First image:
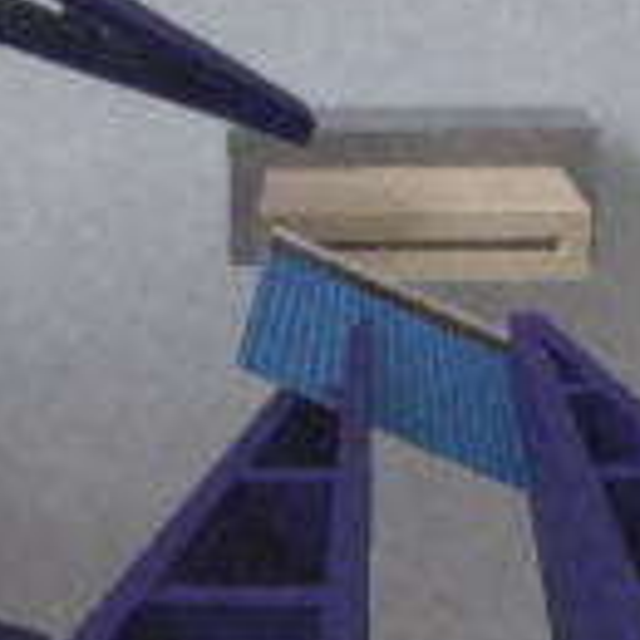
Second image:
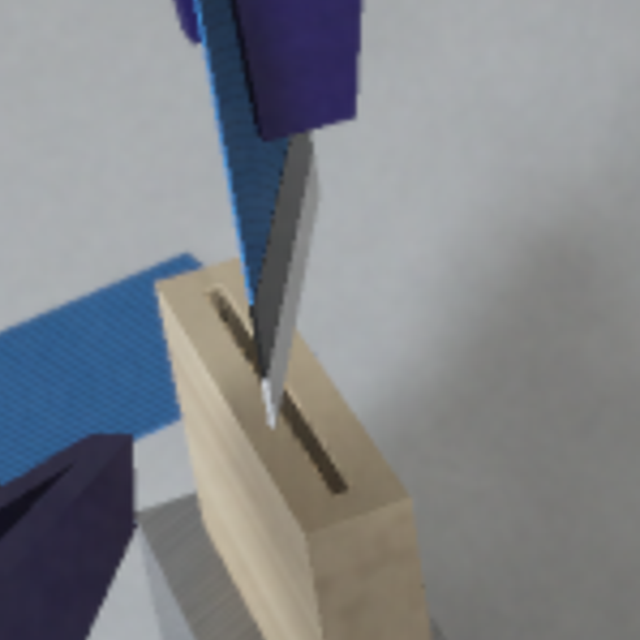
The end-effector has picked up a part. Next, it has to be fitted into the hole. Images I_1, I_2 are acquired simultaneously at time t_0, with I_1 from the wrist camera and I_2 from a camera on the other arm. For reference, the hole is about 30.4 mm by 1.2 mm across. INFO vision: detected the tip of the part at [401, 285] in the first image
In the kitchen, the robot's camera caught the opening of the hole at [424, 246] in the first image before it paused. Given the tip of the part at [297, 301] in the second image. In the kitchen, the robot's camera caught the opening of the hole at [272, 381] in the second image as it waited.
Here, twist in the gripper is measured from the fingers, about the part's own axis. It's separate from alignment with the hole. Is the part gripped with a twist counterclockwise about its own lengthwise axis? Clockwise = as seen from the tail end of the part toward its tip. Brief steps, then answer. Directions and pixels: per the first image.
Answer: Across its tip, its midline runs from [281, 230] to [518, 338]
Square in the fingers, that would run from [269, 284] to [531, 284]
So it's rolled about 25° clockwise
Final answer: no
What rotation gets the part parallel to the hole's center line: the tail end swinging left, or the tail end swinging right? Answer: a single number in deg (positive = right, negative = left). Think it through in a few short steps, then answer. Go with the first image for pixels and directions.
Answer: Tip at [401, 285]
30 mm back along its center line: [405, 374]
If it were straight, that would be at [413, 376]
The difference has a component of 8.6 px left
At about 11.37 px/mm, that's 8.6 / 11.37 = 0.8 mm
Its tail end leans asin(0.8 / 30) = 2° that way, so its tip points right
Final answer: 2
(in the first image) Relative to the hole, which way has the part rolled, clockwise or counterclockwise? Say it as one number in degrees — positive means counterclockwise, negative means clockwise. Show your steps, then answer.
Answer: Across its tip, its midline runs from [281, 230] to [518, 338]
Matched to the hole, that would run from [269, 284] to [531, 284]
So it's rolled about 25° clockwise
Final answer: -25
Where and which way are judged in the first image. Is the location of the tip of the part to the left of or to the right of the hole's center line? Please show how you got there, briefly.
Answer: Tip at [401, 285], hole at [424, 246]
Gap along the axis ≈ 8.0 mm
Pushed straight in, it lands at [398, 265]
Its miss has a component of 26.2 px left
Scale that way ≈ 9.01 px/mm
Offset = 26.2 / 9.01 = 2.9 mm
Final answer: left
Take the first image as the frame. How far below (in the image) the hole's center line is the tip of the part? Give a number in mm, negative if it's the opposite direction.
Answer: 2.1
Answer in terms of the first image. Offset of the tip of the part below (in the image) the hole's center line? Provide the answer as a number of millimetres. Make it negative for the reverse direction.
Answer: 2.1
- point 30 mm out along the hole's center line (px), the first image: [441, 326]
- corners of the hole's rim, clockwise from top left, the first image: [288, 242], [559, 240], [559, 250], [288, 252]
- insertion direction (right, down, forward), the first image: [-0.03, -0.16, 0.99]
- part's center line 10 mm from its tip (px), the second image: [277, 184]
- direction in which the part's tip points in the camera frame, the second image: [0.07, 0.86, 0.51]
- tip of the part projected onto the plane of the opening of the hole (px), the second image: [312, 391]
